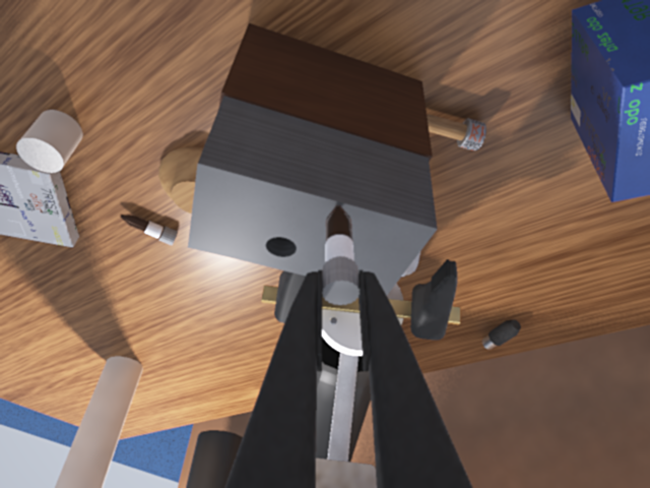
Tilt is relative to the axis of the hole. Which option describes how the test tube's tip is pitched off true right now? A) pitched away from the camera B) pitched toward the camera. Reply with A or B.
A

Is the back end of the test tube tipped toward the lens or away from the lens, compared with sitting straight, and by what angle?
Toward the lens, 7°

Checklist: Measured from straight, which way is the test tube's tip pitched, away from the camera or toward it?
The tip is pitched 7° away from the camera.

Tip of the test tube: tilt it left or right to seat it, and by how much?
Right by 3°

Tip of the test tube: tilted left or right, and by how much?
Left by 3°

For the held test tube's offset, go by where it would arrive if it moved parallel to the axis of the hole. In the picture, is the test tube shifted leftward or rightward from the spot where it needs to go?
It's shifted rightward.

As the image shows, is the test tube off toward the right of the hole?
Yes

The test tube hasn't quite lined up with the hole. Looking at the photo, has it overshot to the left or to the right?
It has overshot to the right.

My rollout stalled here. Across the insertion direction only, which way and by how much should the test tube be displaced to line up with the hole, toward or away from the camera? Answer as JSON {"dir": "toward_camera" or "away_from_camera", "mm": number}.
{"dir": "away_from_camera", "mm": 28.3}

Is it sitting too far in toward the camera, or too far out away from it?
Too far in toward the camera

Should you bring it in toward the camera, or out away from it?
Out away from it
